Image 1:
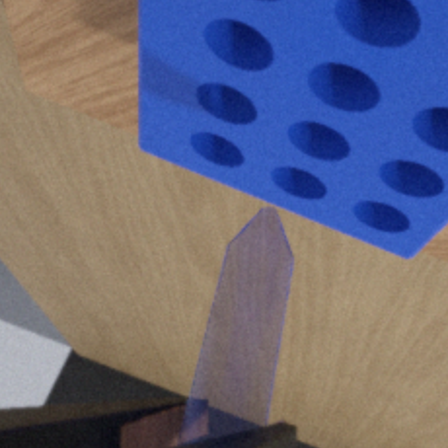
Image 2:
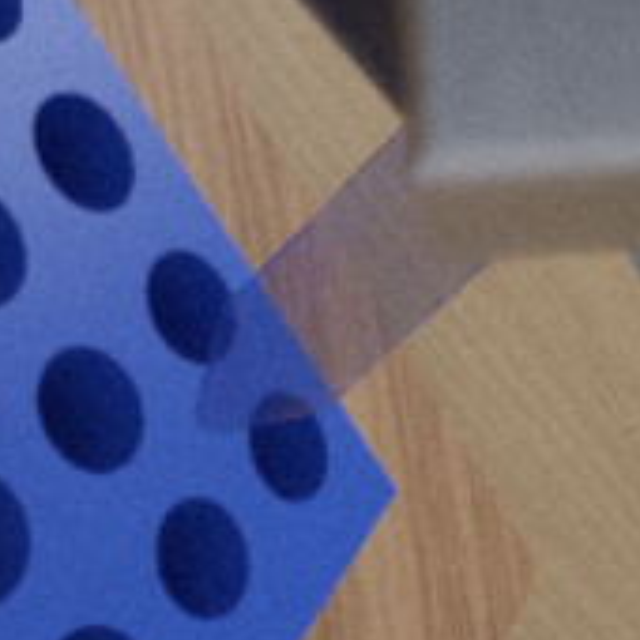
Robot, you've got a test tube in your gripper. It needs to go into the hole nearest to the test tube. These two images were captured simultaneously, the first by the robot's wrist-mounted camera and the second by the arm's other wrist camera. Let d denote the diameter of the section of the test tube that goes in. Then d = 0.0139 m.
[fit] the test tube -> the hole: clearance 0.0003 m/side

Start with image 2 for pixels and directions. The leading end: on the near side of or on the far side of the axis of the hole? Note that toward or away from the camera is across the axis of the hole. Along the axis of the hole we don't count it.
Near side
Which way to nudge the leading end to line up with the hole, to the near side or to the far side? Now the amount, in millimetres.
2.5 mm to the far side
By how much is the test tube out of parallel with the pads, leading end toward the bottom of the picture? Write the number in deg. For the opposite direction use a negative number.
19
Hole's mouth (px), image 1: (318, 141)
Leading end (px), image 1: (269, 211)
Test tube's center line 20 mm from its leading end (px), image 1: (253, 287)
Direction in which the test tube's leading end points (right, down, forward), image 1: [0.17, -0.71, 0.68]
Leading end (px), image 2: (209, 420)
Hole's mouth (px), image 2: (92, 409)
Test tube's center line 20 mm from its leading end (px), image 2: (328, 307)
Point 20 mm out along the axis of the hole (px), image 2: (221, 364)
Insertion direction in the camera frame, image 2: [-0.82, 0.23, 0.53]
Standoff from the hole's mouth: 18.3 mm
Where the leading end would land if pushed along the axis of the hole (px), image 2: (90, 458)
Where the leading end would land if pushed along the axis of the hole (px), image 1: (297, 142)
